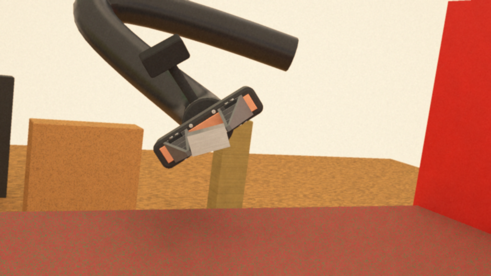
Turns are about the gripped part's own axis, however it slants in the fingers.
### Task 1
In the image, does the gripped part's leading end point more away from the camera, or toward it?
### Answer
Toward
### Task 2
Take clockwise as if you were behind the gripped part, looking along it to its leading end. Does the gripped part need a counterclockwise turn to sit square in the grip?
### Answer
No
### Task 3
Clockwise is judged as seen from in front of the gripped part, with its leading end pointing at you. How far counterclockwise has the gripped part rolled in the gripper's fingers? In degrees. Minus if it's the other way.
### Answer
-17
